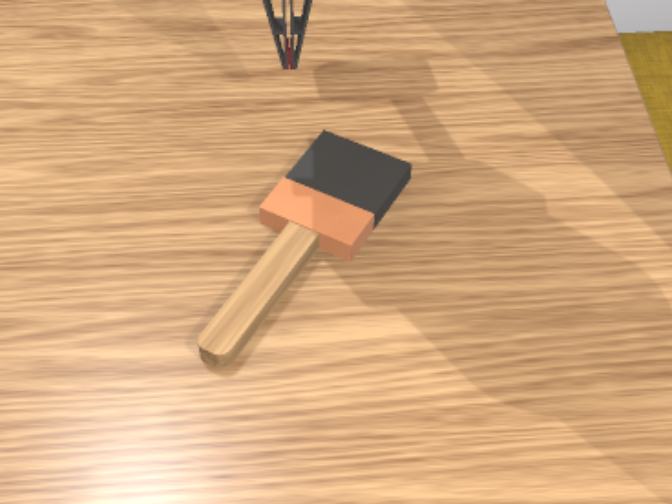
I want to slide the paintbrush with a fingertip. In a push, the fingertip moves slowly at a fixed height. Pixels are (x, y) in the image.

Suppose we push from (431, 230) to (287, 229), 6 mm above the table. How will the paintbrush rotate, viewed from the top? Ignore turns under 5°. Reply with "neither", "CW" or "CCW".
neither
